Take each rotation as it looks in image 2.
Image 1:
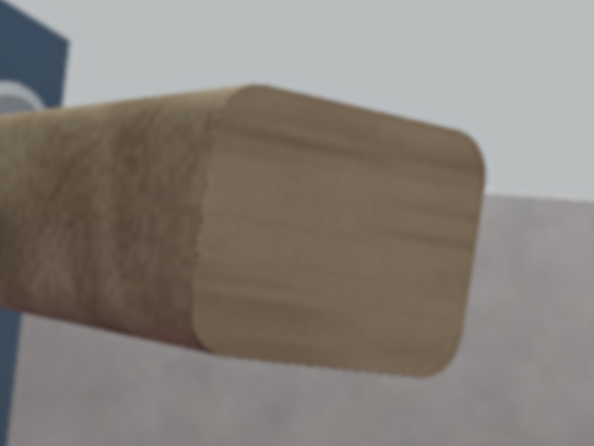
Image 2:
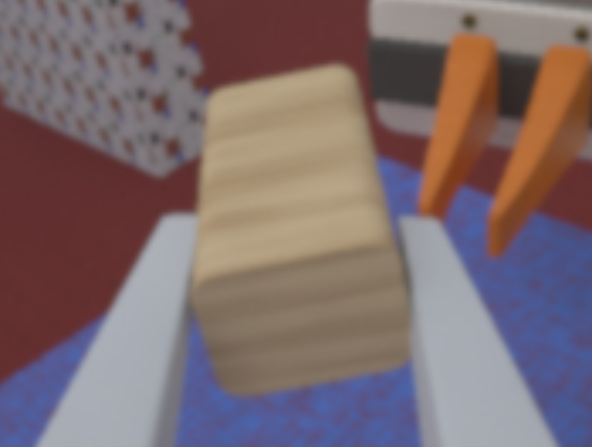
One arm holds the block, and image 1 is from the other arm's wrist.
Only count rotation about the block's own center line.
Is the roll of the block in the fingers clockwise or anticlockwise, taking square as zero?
anticlockwise
